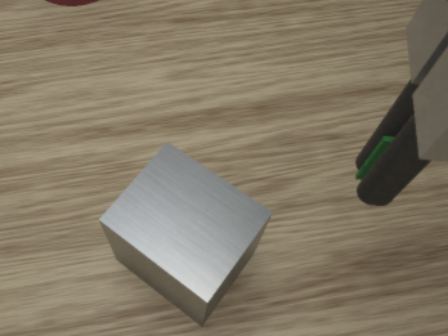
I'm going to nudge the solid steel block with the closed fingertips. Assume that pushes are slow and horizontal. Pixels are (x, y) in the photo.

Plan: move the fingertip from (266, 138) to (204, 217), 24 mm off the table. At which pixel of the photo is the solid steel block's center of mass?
(185, 238)

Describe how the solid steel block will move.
It slides along with almost no turn.
